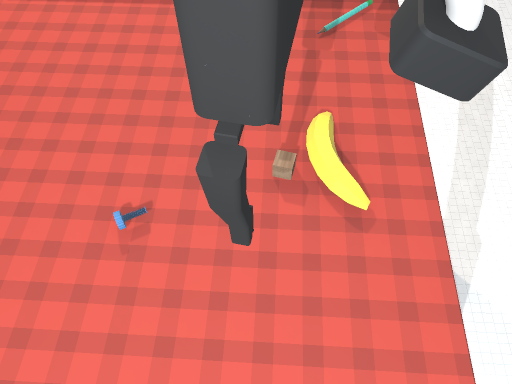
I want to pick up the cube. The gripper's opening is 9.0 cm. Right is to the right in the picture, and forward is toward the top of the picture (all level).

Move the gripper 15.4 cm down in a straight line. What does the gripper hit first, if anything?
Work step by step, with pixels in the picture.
Path of the gripper's tip: (258, 172) to (259, 260)
Height above the table: 14.7 cm to -0.7 cm
After 14.8 cm, a finger hits the table at (255, 304).
Answer: The table
